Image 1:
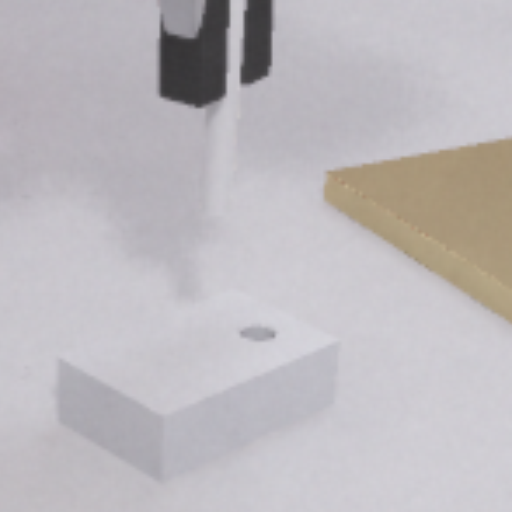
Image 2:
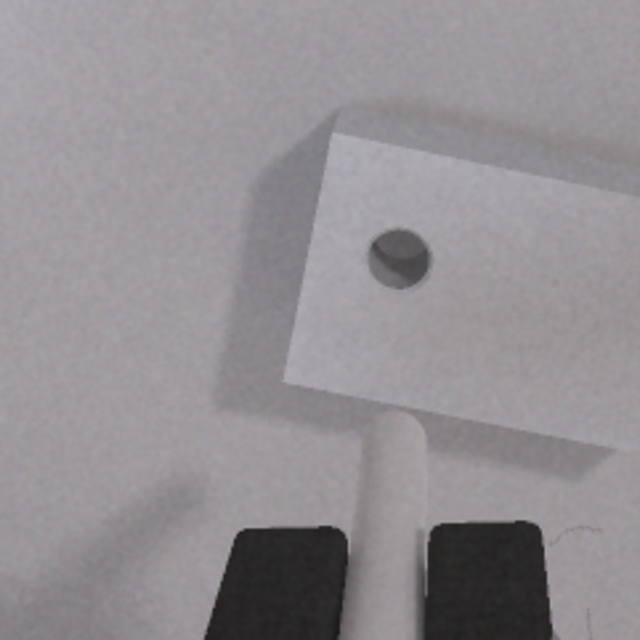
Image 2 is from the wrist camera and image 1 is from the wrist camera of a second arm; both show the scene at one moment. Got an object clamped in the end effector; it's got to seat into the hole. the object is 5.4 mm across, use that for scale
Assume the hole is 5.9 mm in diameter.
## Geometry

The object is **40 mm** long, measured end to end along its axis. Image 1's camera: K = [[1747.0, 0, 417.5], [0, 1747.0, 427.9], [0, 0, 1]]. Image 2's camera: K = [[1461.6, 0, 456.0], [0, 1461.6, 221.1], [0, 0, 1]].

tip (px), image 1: (215, 209)
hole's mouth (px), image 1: (258, 331)
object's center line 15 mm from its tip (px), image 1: (220, 125)
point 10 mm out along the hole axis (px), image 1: (260, 278)
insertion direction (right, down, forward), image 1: [-0.09, 0.86, 0.50]
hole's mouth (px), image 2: (398, 261)
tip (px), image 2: (393, 440)
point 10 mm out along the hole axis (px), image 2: (393, 296)
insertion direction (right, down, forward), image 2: [0.01, -0.28, 0.96]
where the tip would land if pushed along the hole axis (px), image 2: (403, 352)
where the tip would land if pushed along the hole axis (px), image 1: (211, 317)
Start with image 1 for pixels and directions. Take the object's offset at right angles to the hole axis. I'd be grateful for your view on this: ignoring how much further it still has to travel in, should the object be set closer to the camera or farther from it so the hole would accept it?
closer
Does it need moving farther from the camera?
No.
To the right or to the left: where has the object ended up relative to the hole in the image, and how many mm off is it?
To the left, 8.0 mm
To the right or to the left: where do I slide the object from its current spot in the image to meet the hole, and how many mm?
To the right, 8.0 mm
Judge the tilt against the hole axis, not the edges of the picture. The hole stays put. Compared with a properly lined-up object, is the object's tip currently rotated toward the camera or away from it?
The tip is rotated 2° away from the camera.
